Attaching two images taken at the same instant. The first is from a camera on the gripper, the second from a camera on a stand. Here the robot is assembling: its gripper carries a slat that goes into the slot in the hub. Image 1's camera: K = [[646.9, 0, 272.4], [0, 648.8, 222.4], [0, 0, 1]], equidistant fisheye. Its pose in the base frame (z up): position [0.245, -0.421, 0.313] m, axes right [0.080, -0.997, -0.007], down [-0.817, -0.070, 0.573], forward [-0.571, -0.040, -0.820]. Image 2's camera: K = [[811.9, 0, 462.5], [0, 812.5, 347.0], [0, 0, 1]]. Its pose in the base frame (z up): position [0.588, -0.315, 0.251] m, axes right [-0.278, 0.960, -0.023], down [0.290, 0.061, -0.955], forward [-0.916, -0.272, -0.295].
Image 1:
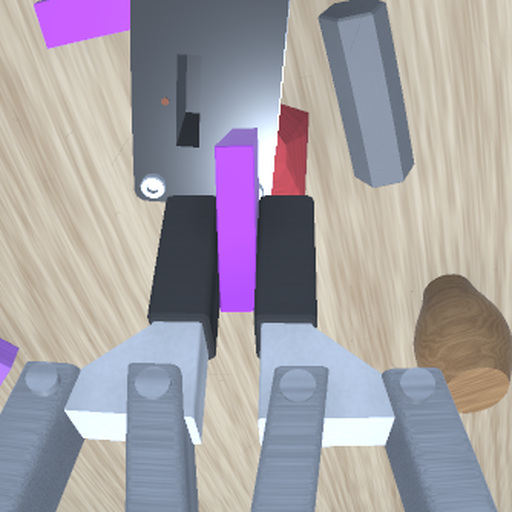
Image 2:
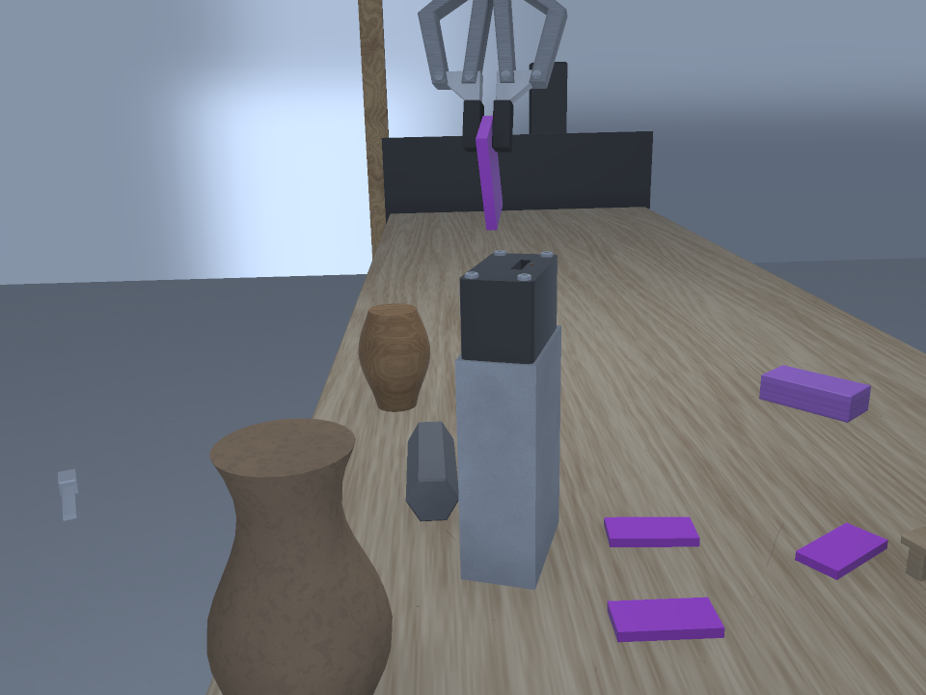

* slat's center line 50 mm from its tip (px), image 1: (236, 229)
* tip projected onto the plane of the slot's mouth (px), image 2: (495, 260)
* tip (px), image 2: (494, 217)
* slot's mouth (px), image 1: (188, 102)
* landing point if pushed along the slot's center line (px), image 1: (250, 136)
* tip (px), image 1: (246, 183)
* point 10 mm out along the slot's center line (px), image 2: (521, 245)
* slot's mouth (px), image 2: (521, 264)
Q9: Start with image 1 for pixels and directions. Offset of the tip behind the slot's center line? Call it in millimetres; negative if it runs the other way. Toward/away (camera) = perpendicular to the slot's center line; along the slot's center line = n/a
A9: +6.5
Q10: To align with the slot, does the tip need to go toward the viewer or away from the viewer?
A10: toward
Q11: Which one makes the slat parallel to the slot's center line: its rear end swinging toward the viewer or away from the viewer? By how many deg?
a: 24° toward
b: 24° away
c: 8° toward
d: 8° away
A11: b
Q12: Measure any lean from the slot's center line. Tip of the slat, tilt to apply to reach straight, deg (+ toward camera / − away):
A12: 24°
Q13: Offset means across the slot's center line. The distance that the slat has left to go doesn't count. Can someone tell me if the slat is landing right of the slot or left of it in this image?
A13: It's landing right of it.
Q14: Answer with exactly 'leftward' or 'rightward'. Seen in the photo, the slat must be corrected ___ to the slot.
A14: leftward
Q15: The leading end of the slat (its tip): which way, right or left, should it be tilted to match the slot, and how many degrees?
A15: Left, 4°
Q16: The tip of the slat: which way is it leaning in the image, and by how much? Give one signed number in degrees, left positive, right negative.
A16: -4°
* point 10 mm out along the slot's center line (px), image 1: (183, 119)
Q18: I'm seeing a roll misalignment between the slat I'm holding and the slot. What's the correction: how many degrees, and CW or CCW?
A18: 6° CW
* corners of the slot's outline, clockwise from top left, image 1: (177, 54), (201, 55), (198, 147), (176, 146)
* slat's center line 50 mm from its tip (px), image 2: (485, 129)
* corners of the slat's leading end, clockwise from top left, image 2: (492, 205), (502, 204), (497, 230), (486, 230)
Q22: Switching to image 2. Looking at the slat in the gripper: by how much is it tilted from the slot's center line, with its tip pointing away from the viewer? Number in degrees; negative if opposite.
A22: +23
